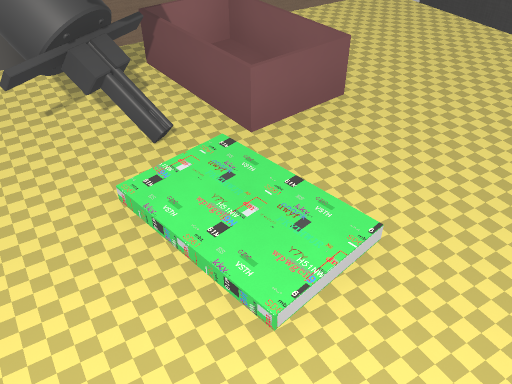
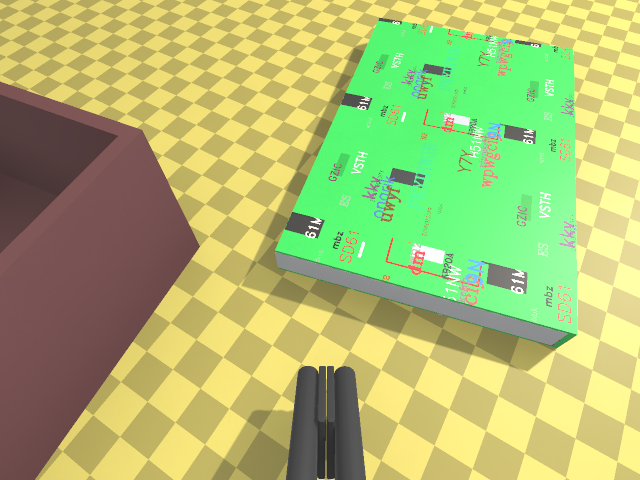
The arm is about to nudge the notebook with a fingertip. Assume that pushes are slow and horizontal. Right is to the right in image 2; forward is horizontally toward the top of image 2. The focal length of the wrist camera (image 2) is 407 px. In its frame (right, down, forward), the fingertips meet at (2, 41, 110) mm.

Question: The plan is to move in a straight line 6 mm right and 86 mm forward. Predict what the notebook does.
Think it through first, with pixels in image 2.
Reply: The push goes from (326, 392) to (339, 159).
In image 2, it goes mostly up.
The center of mass is at (446, 143).
The push's line passes left of the center of mass.
Pushing up, left of the center of mass, turns it clockwise.
Answer: It slides, and turns clockwise by about 20° (seen from above).
